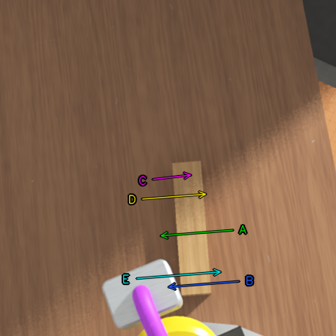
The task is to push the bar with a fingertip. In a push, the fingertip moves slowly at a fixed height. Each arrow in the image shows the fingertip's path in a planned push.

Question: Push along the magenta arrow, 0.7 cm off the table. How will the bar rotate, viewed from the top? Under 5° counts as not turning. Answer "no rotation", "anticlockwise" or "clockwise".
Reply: clockwise
